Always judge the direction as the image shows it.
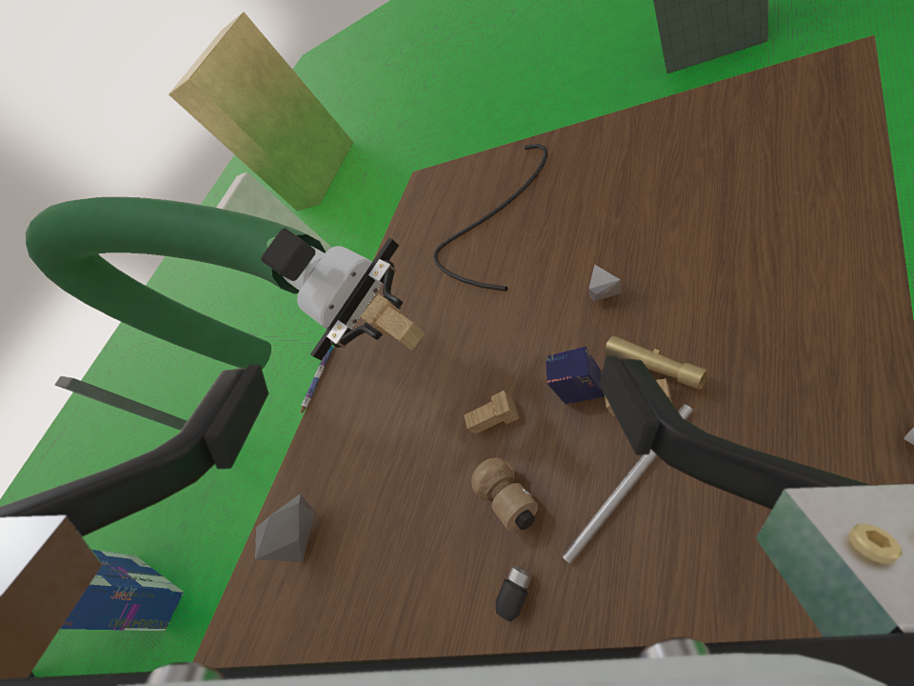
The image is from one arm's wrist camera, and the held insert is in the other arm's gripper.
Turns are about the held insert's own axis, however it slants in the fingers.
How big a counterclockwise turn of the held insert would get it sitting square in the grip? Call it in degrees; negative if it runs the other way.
+4
